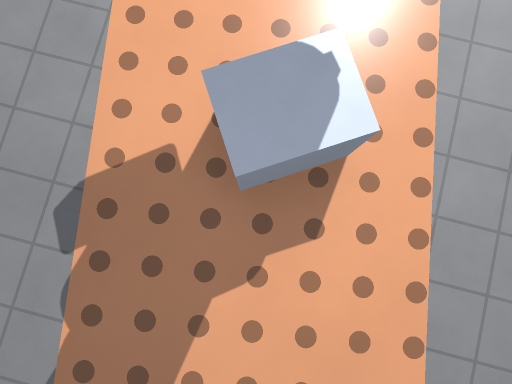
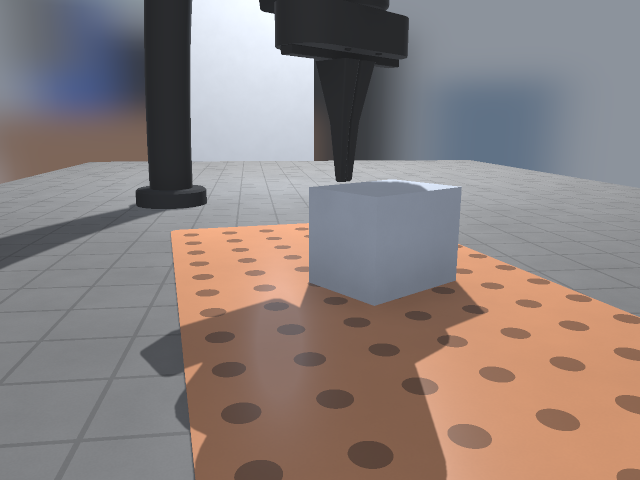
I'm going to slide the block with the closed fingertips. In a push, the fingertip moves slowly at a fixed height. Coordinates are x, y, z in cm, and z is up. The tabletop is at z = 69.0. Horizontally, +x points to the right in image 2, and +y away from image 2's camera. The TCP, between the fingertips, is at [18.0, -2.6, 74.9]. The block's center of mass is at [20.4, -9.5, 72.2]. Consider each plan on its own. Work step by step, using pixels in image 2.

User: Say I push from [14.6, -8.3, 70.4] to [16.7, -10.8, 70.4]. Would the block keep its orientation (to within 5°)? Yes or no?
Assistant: Center of mass: [384, 235]
Path: [297, 256] to [328, 265]
Looking along the push, its line passes 3.6 cm right of the center of mass.
Pushing on the right turns it counterclockwise.
Answer: No

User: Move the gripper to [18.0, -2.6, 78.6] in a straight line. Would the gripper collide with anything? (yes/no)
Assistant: Path of the gripper's tip: [343, 181] to [344, 132]
Height above the table: 5.9 cm to 9.6 cm
Nothing is in the way.
Answer: no

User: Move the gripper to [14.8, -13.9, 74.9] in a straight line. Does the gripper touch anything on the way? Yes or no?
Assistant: Path of the gripper's tip: [343, 181] to [297, 202]
Height above the table: 5.9 cm to 5.9 cm
After 6.4 cm, a finger hits the block at [318, 186].
Answer: Yes
